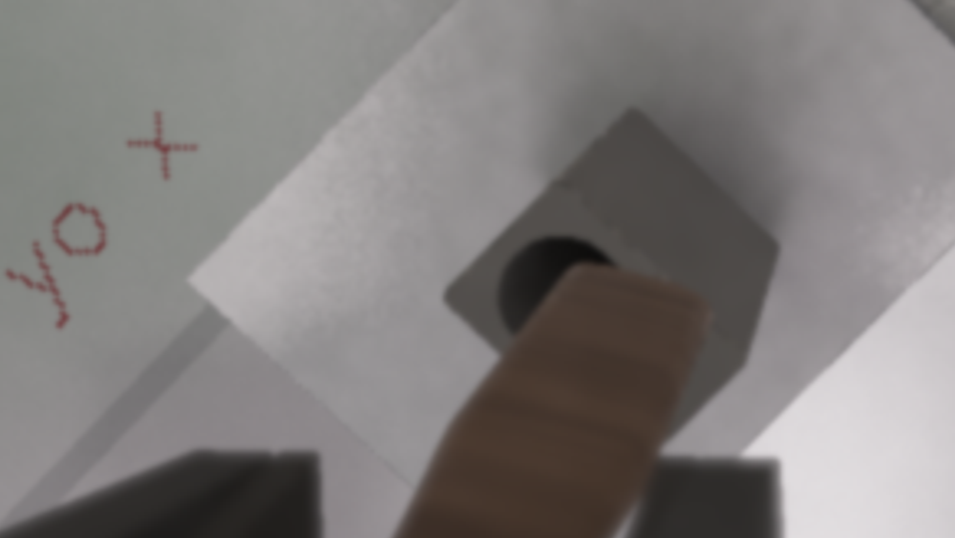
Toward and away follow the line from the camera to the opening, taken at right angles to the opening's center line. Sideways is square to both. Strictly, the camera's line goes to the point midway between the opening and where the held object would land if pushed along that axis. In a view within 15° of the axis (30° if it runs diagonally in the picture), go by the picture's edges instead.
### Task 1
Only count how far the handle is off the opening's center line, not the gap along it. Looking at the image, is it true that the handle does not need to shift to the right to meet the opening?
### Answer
Yes
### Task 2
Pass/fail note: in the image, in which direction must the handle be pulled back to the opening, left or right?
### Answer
Left
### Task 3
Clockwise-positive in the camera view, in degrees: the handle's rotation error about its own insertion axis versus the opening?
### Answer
-29°
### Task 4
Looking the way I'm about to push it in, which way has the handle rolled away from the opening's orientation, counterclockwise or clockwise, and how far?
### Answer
Counterclockwise, 29°.
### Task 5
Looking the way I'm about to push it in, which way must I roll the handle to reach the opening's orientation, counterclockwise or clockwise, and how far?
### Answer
Clockwise, 29°.
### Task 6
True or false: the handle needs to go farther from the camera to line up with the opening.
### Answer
True
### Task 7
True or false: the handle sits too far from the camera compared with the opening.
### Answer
False
